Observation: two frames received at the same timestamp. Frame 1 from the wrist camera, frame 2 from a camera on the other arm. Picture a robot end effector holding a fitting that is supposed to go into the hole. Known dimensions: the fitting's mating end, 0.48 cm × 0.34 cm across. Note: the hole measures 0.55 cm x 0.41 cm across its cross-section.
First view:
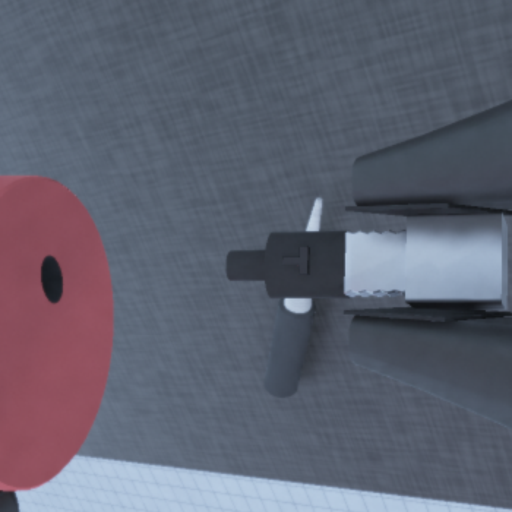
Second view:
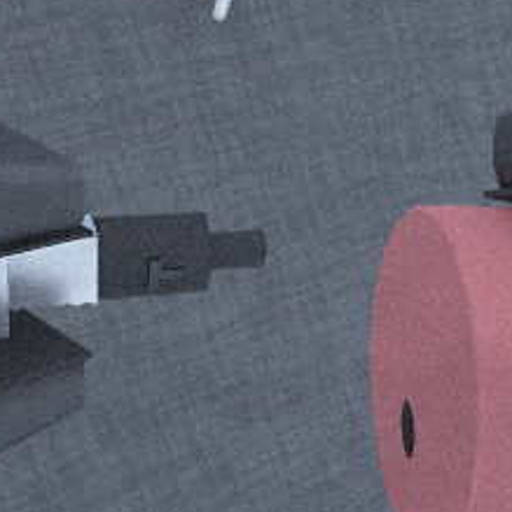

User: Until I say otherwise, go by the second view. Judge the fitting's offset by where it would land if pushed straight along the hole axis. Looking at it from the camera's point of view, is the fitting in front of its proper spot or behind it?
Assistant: behind
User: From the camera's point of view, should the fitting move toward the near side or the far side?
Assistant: Toward the near side.
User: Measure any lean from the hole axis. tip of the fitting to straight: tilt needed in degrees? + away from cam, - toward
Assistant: -4°
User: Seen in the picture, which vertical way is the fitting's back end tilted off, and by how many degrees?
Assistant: Down, 4°
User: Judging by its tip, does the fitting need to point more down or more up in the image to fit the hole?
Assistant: down
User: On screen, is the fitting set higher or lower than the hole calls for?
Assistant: higher
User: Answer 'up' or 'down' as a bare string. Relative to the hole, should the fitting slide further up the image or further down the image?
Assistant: down
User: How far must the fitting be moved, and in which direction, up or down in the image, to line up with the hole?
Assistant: 19.0 mm down
